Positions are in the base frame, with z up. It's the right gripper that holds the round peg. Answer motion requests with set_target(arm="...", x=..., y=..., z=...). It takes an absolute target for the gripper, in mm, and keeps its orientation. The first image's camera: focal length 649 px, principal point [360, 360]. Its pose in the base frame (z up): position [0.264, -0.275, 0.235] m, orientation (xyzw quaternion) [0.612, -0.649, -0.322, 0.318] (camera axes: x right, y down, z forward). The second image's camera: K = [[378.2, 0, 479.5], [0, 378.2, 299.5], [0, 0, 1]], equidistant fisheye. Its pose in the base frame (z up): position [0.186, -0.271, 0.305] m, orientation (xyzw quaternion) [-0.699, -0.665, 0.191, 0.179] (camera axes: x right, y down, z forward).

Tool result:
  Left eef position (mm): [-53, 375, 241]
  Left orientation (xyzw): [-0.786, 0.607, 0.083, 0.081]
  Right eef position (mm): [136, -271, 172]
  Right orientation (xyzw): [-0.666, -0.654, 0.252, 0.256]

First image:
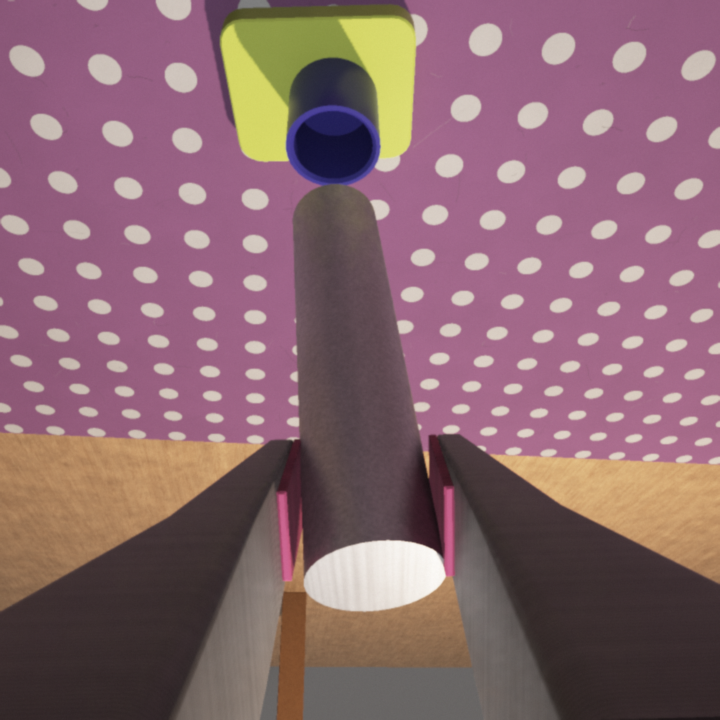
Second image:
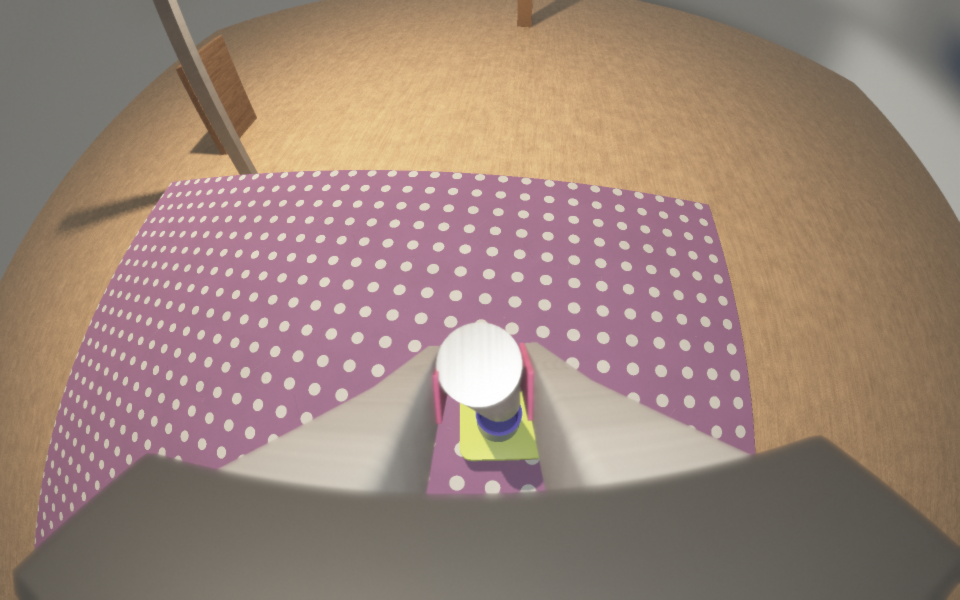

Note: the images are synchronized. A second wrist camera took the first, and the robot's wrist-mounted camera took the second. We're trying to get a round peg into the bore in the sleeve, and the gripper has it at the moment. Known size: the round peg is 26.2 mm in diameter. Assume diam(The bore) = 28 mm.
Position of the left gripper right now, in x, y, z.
[-53, 375, 241]
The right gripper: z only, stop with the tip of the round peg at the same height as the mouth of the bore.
set_target(arm="right", x=136, y=-271, z=133)
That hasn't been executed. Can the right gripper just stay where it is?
set_target(arm="right", x=136, y=-271, z=172)
